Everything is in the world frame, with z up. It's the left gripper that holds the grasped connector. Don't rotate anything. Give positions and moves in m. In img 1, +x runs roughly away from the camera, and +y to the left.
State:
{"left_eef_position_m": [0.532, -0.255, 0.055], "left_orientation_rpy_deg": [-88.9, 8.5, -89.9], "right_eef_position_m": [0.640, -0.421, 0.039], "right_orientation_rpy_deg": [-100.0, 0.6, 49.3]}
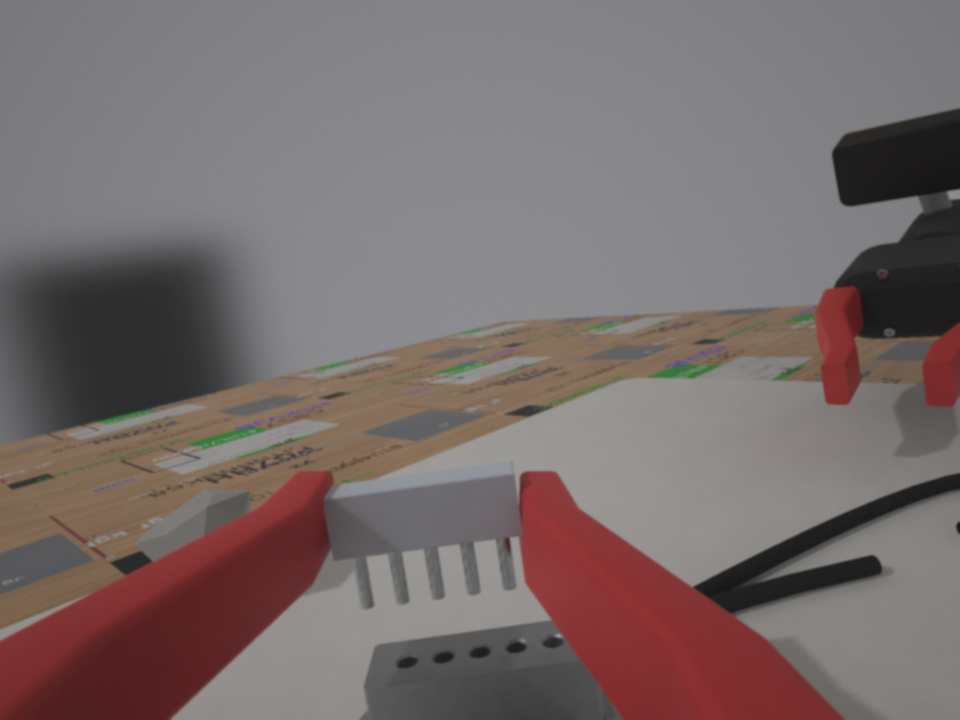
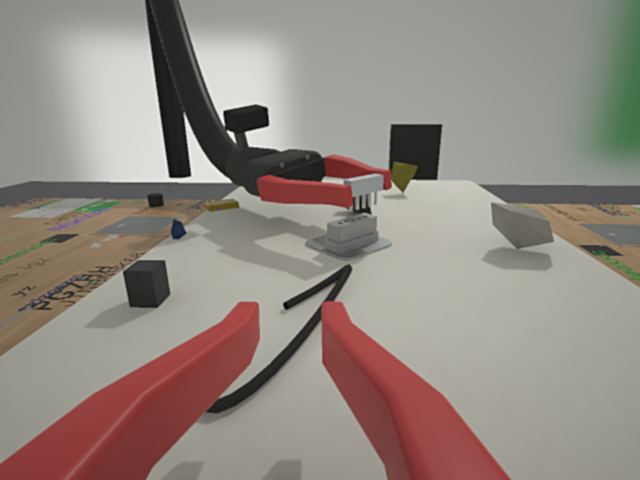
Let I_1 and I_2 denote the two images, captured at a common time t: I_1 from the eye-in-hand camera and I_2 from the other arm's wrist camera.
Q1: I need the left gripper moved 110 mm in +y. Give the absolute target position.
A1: [0.532, -0.145, 0.055]
